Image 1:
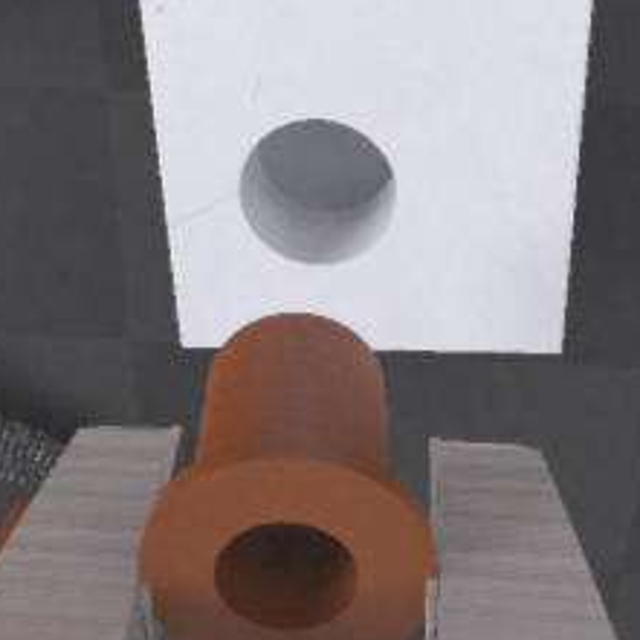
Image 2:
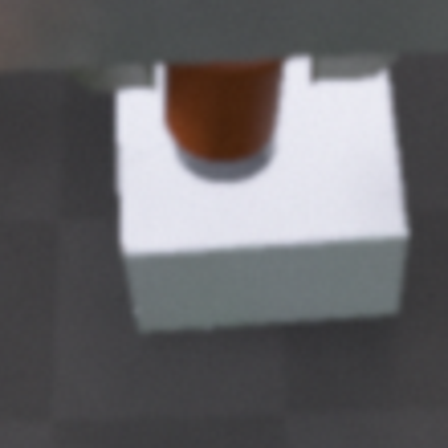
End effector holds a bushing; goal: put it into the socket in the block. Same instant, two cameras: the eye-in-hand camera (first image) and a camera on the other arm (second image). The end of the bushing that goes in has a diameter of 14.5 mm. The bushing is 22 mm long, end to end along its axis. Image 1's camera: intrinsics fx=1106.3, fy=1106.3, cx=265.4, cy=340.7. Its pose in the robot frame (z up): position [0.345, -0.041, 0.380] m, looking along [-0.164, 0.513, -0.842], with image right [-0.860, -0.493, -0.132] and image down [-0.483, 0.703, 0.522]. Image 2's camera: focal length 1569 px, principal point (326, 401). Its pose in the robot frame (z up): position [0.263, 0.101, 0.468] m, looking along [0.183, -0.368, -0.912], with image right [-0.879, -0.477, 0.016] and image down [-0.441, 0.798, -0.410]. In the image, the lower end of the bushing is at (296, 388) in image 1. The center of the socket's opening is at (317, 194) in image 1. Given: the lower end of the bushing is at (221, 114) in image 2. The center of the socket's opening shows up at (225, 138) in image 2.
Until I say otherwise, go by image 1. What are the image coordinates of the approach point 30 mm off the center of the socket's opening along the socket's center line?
(276, 371)
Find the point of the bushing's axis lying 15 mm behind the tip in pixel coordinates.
(290, 505)
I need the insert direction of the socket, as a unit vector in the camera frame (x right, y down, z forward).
[0.13, -0.52, 0.84]
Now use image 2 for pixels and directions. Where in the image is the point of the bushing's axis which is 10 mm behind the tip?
(224, 64)
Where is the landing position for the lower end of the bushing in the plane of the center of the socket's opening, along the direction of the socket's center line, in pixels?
(227, 194)
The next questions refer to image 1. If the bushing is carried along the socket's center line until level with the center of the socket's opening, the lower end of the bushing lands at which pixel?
(317, 280)
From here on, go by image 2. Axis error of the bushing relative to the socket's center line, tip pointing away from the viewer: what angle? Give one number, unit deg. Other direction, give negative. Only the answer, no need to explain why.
-0.3
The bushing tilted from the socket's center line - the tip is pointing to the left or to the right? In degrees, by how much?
4.7° left
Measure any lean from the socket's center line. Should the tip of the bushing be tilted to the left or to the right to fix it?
The tip should be tilted to the right.
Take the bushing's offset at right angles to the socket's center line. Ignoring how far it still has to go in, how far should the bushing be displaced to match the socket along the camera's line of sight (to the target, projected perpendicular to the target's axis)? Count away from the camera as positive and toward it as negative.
+9 mm
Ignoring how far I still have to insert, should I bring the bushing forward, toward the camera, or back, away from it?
I should bring it back.
